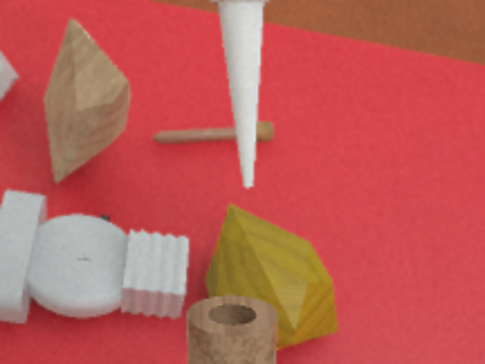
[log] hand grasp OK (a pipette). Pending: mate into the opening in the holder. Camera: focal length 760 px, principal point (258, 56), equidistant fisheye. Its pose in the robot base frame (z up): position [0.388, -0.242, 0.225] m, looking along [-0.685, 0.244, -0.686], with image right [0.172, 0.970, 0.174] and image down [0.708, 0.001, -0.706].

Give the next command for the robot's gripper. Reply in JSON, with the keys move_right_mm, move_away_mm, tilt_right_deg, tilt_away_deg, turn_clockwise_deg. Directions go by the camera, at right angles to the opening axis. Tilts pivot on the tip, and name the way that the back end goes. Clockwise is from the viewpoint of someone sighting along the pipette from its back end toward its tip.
{"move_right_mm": -2.0, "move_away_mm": 1.6, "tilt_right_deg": 4, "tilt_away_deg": -5, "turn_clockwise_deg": 0}

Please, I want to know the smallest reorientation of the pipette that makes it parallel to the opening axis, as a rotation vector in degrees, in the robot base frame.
[-2, 6, -2]

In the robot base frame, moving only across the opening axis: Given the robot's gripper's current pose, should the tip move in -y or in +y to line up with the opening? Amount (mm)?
-y, 2 mm
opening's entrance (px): (232, 314)
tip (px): (248, 186)
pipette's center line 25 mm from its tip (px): (241, 21)
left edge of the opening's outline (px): (208, 313)
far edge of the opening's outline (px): (232, 304)
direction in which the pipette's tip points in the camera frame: [0.04, 1.00, 0.03]
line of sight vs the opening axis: 64°
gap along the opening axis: 23 mm
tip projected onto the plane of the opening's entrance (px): (244, 319)
